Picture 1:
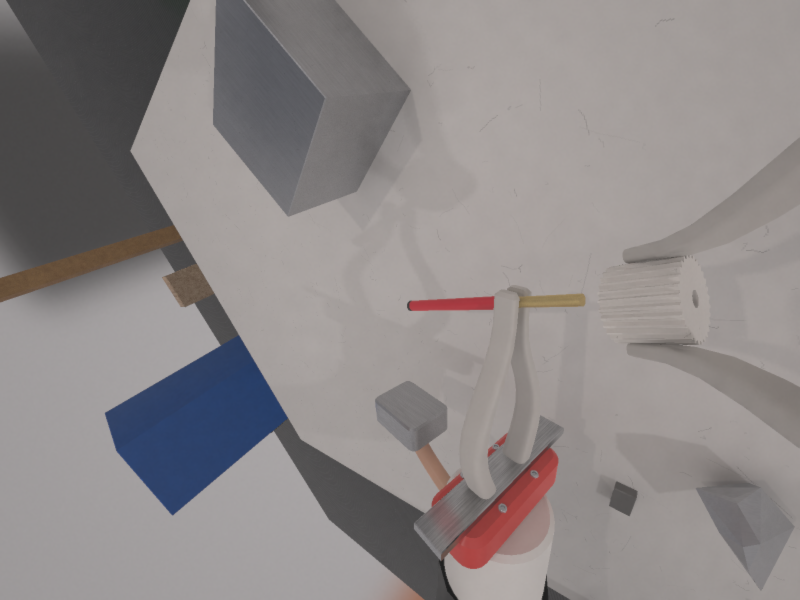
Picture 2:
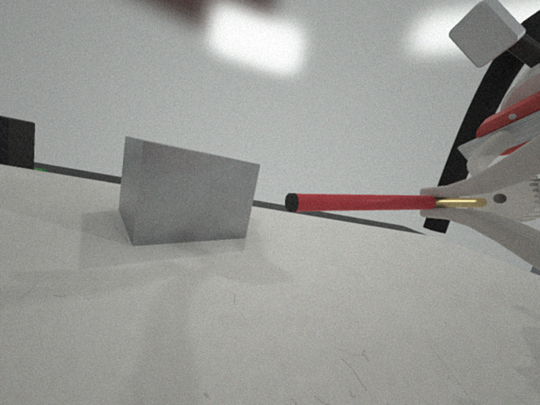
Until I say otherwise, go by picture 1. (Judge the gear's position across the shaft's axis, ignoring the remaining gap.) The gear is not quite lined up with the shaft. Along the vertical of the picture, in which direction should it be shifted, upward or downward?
Upward
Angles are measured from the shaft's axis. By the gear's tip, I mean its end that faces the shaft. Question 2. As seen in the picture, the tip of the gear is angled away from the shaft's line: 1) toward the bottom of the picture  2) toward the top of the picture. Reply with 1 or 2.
1
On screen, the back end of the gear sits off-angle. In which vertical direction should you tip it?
Down
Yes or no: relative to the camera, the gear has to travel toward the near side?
No
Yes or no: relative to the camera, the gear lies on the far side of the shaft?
No
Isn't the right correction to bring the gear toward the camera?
No
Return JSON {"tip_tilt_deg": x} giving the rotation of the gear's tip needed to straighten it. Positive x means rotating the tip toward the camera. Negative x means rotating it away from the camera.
{"tip_tilt_deg": 2.3}
